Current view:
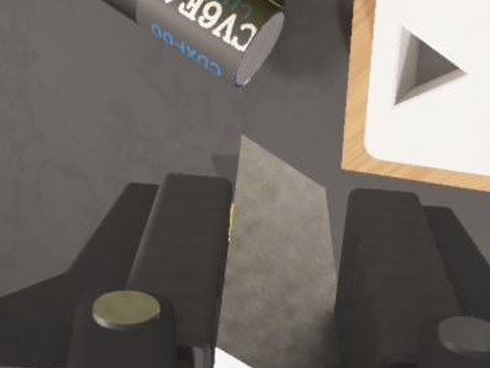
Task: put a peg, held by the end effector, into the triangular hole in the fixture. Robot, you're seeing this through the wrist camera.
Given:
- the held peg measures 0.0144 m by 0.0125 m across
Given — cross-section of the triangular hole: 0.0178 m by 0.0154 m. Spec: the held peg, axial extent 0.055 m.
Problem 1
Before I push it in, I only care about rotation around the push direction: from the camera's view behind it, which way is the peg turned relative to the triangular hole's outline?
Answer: Clockwise
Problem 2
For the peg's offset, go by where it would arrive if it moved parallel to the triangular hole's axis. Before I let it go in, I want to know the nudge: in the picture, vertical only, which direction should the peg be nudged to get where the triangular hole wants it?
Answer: Up
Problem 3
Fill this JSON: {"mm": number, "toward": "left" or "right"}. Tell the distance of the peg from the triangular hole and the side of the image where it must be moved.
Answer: {"mm": 5.8, "toward": "right"}
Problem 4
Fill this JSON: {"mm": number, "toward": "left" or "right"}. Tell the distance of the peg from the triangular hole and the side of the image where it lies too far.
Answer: {"mm": 5.8, "toward": "left"}
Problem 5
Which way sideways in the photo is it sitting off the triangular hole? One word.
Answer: left
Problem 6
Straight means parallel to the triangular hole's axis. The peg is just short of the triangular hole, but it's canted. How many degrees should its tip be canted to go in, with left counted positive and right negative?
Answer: -20°
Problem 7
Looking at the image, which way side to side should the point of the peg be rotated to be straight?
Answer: Right
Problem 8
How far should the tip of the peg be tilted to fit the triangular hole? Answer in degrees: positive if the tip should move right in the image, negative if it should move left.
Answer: +20°
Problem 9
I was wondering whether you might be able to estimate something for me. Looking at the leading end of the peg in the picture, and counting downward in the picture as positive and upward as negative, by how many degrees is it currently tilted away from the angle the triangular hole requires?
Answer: -4°
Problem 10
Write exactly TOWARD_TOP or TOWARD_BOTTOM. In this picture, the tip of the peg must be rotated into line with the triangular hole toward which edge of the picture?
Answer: TOWARD_BOTTOM
